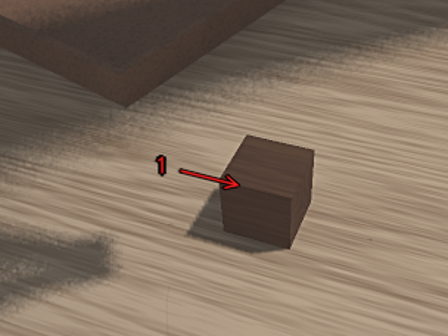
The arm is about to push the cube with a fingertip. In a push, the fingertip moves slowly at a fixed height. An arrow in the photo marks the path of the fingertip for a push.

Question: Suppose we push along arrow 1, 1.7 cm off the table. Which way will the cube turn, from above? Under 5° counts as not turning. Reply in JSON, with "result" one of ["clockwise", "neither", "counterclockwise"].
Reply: {"result": "counterclockwise"}
